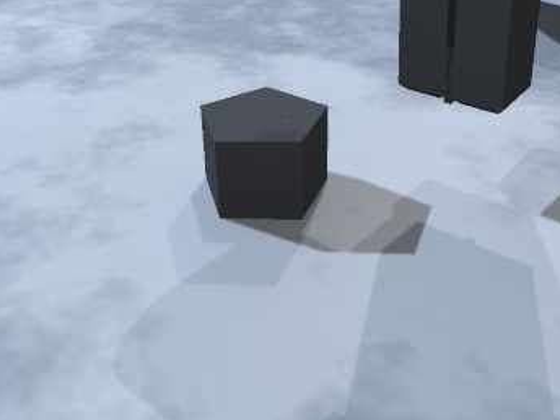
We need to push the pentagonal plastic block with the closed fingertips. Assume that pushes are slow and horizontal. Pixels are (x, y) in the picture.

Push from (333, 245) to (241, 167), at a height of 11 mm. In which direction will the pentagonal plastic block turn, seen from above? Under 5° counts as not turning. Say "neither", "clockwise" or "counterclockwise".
clockwise
